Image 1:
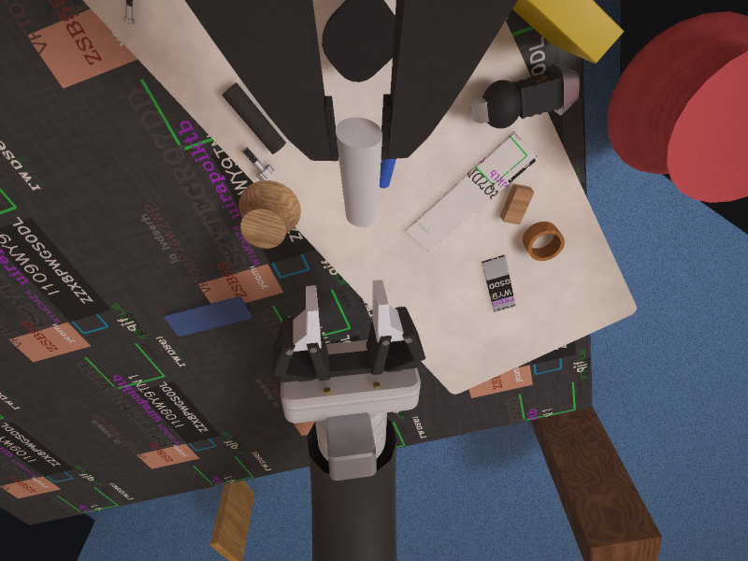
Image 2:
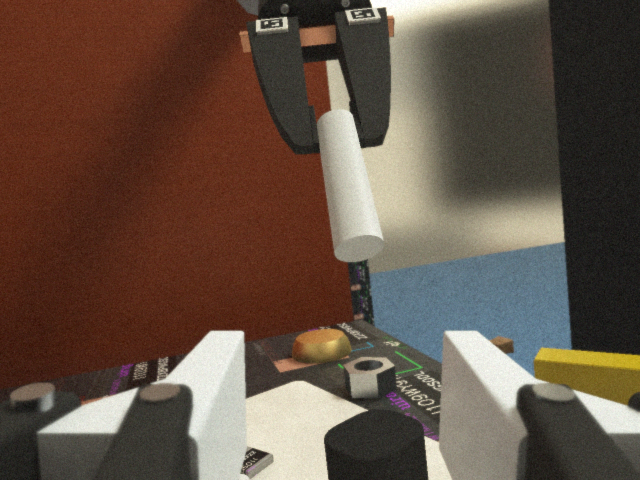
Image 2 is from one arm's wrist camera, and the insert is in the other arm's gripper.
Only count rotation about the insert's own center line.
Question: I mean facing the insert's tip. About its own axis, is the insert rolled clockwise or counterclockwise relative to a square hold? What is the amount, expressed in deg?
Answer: counterclockwise, 14°
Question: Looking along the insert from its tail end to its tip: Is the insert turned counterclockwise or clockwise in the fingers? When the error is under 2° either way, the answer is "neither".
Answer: clockwise
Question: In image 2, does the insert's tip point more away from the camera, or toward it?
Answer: toward
